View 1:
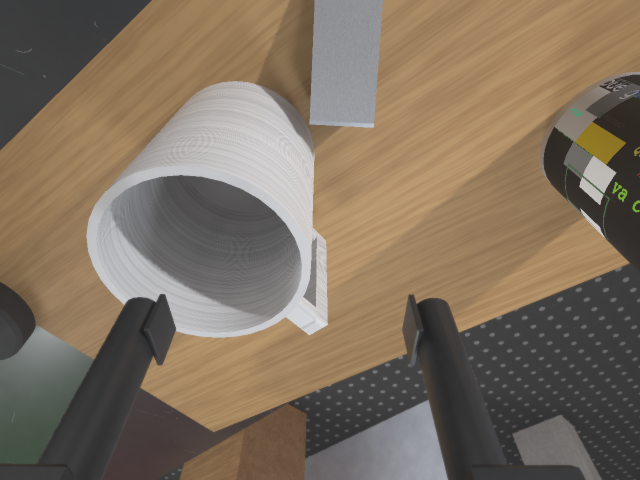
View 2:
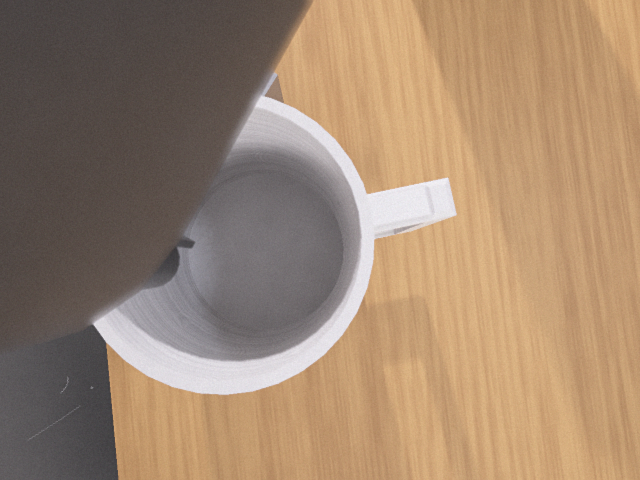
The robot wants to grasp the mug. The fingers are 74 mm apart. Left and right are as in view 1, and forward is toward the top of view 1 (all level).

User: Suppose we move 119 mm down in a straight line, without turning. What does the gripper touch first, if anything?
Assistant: The mug
